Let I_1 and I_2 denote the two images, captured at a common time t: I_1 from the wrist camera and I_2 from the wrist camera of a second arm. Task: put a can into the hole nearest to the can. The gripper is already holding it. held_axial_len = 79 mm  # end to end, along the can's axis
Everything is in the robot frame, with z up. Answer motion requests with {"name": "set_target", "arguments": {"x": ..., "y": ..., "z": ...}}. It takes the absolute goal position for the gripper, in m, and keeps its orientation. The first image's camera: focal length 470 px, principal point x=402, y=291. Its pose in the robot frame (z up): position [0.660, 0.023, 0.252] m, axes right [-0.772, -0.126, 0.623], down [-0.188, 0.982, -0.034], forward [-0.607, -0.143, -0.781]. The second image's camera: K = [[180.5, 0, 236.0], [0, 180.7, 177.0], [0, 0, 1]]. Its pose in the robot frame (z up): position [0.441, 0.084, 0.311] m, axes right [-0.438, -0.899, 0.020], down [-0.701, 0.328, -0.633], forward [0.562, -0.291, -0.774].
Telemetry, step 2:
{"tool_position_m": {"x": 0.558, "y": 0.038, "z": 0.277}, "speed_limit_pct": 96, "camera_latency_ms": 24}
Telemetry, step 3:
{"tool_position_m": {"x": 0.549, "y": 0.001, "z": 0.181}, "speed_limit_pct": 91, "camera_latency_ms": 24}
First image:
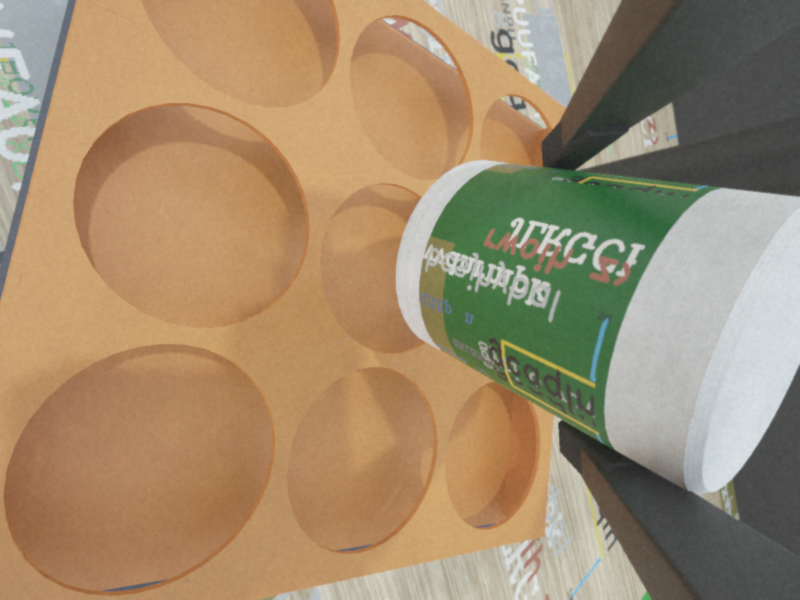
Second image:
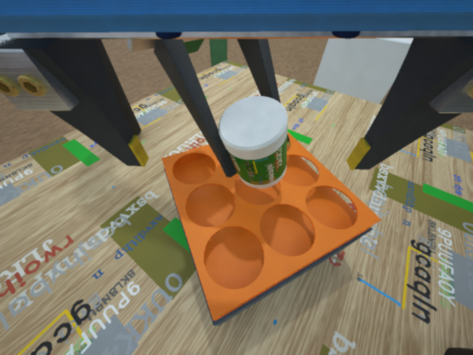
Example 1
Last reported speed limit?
91%

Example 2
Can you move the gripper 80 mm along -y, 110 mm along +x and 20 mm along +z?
{"name": "set_target", "arguments": {"x": 0.659, "y": -0.079, "z": 0.201}}

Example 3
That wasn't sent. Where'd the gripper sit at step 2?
{"x": 0.558, "y": 0.038, "z": 0.277}

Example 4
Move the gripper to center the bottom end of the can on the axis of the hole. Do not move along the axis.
{"name": "set_target", "arguments": {"x": 0.549, "y": 0.002, "z": 0.181}}
